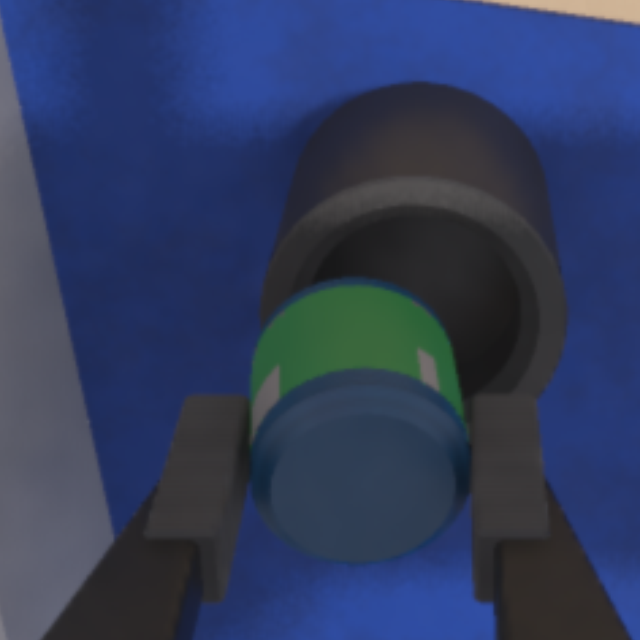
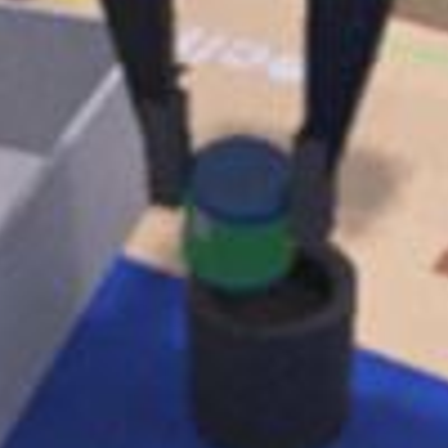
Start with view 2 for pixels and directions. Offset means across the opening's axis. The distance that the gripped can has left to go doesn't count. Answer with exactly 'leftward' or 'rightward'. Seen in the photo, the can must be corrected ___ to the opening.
rightward
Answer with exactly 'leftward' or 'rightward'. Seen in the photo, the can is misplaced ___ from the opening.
leftward
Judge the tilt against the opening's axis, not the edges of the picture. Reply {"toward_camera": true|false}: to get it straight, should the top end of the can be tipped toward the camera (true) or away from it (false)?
{"toward_camera": false}
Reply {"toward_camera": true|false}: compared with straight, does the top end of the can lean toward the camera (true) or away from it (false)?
{"toward_camera": true}
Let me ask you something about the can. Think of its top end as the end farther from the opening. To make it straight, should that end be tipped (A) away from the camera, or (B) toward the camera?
A
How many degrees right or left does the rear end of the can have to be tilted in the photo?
3.2° left.
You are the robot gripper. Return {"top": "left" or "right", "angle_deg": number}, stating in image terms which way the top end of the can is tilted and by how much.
{"top": "right", "angle_deg": 3.2}
